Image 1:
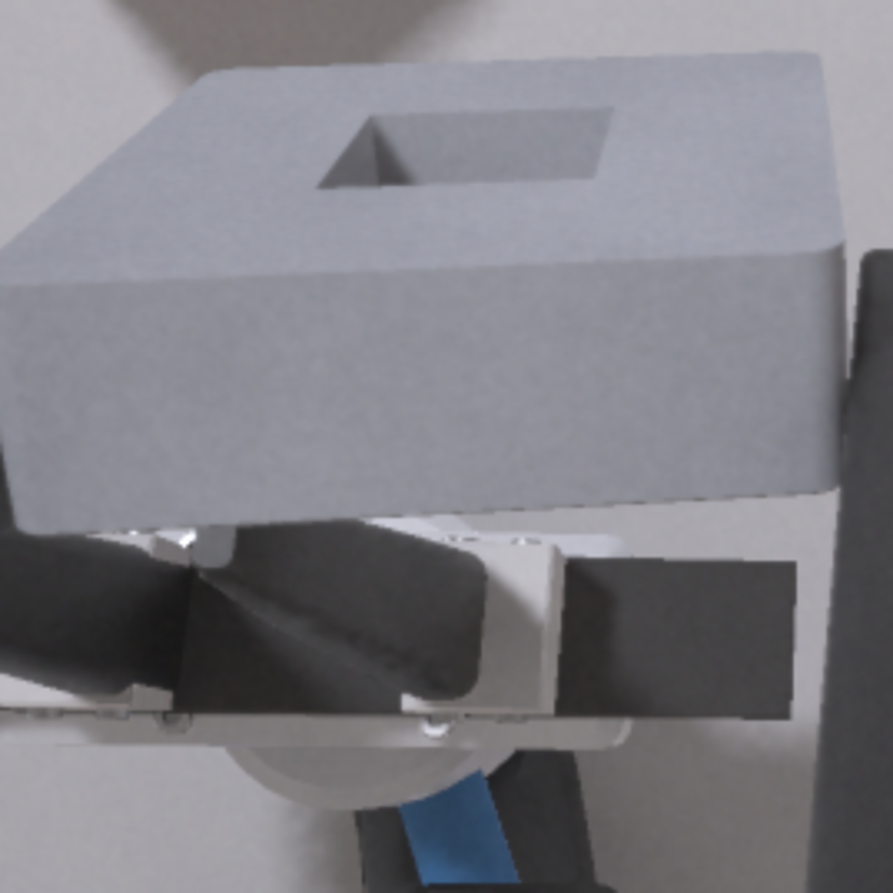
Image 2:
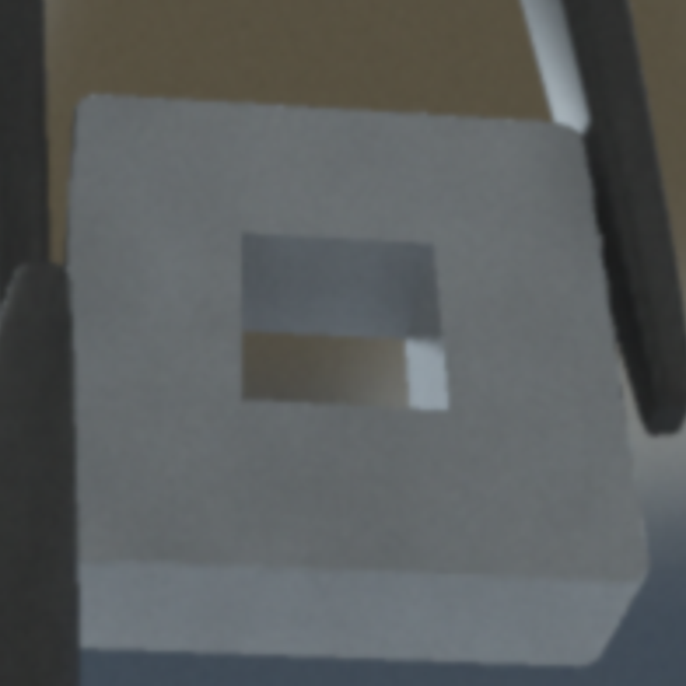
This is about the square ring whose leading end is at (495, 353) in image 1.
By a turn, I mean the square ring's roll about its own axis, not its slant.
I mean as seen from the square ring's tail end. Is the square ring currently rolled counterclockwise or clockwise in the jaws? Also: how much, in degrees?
counterclockwise, 4°

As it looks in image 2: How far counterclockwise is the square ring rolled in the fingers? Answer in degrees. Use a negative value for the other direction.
-4

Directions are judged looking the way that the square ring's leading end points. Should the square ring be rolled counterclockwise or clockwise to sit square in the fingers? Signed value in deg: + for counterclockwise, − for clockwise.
-4

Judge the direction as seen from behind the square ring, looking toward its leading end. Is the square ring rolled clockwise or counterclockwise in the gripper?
counterclockwise
